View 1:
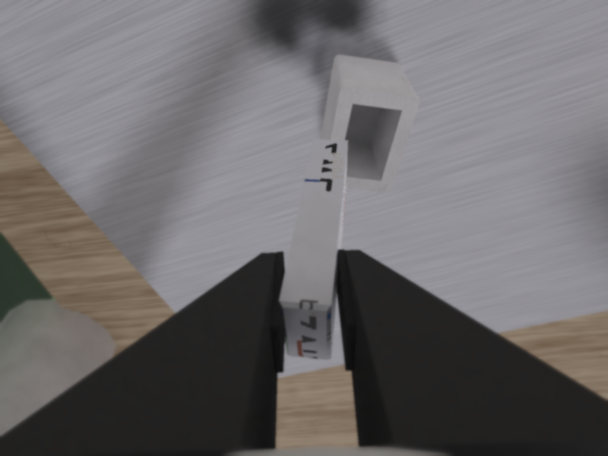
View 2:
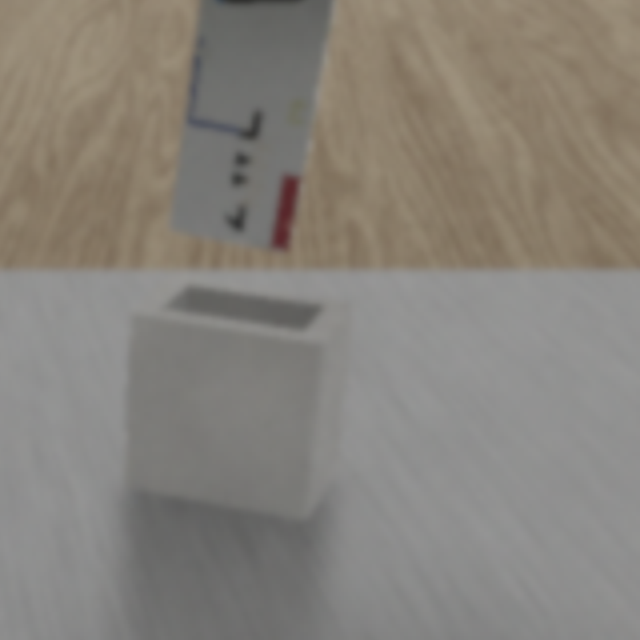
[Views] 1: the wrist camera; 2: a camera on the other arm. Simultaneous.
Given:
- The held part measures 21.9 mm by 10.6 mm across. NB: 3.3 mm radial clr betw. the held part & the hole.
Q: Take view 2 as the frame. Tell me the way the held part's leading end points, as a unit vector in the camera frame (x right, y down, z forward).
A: [-0.13, 0.80, 0.59]
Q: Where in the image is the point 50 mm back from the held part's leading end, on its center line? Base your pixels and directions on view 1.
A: (312, 294)
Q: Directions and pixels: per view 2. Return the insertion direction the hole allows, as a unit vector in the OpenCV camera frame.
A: [-0.06, 0.88, 0.47]
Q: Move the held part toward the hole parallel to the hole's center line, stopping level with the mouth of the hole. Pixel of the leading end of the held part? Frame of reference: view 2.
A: (225, 329)
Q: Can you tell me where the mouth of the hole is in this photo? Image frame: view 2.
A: (244, 307)
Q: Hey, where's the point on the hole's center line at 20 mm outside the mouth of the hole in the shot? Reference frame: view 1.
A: (374, 174)
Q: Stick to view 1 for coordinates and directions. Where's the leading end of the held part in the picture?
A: (330, 167)
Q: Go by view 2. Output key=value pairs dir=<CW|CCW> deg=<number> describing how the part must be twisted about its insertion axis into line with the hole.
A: dir=CW deg=9.7
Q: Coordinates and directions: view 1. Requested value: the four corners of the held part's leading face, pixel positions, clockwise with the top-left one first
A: (316, 140), (345, 141), (343, 192), (317, 191)
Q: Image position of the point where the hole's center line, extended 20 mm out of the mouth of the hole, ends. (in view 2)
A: (251, 205)
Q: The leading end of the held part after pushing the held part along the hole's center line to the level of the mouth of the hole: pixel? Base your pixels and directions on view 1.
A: (328, 141)
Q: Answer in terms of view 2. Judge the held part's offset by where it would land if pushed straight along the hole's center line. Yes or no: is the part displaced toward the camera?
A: Yes
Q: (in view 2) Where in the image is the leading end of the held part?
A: (231, 233)
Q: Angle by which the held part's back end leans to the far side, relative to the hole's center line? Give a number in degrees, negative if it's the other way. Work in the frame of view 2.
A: -7.9
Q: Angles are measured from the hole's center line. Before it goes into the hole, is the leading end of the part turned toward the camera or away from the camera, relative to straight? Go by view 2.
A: away
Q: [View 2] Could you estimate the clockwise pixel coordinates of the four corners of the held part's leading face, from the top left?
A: (181, 213), (289, 234), (283, 253), (173, 231)
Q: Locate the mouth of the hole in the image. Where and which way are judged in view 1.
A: (367, 144)
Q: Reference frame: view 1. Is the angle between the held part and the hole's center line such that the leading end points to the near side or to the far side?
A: near side
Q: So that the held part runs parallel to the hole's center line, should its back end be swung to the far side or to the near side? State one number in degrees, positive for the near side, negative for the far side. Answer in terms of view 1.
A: 4.3
